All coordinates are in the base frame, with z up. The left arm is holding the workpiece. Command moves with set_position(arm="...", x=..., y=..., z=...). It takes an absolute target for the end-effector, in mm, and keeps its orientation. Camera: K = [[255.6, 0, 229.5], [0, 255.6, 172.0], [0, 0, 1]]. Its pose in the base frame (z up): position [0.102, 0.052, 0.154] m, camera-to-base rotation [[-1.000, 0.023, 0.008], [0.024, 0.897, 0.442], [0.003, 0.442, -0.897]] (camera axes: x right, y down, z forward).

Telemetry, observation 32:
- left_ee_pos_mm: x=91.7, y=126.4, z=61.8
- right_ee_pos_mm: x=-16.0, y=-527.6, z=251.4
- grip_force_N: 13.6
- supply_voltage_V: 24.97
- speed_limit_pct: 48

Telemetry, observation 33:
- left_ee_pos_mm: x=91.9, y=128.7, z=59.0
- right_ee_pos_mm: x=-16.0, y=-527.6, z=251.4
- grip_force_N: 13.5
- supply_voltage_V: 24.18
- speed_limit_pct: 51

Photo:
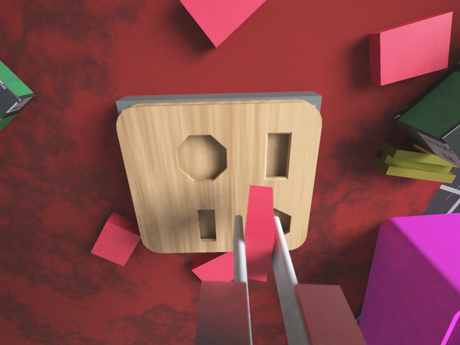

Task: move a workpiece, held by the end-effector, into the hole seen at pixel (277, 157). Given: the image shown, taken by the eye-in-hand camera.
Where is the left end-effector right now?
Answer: x=91.9, y=128.7, z=59.0

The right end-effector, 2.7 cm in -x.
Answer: set_position(arm="right", x=-43.0, y=-527.6, z=251.4)

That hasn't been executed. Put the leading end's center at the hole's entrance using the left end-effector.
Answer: set_position(arm="left", x=80.0, y=110.0, z=39.8)
